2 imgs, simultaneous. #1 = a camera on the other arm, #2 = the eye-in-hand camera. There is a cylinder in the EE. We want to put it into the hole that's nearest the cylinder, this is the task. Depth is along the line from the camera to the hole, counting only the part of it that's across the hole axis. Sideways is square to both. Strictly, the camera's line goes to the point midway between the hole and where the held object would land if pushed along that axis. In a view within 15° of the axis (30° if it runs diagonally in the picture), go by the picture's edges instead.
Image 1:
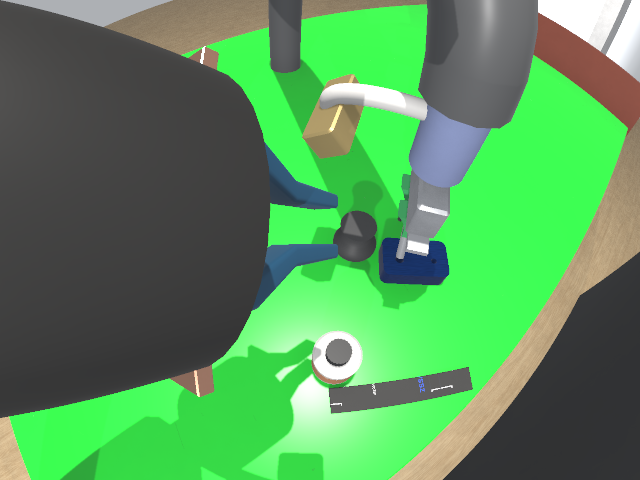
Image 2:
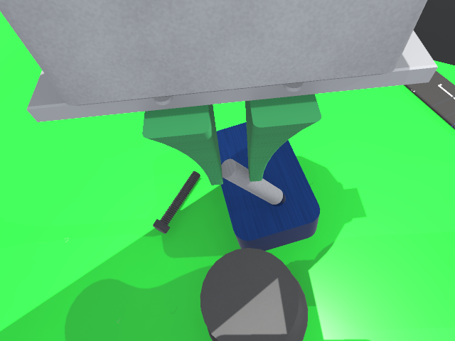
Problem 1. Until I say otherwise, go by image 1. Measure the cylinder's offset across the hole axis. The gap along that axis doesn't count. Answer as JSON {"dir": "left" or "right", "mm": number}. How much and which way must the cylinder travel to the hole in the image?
{"dir": "right", "mm": 0.9}
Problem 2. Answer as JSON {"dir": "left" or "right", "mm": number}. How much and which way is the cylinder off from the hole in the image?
{"dir": "left", "mm": 0.9}
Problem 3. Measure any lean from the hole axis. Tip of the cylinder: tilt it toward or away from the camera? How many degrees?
Away, 27.0°
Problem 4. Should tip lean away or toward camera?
away
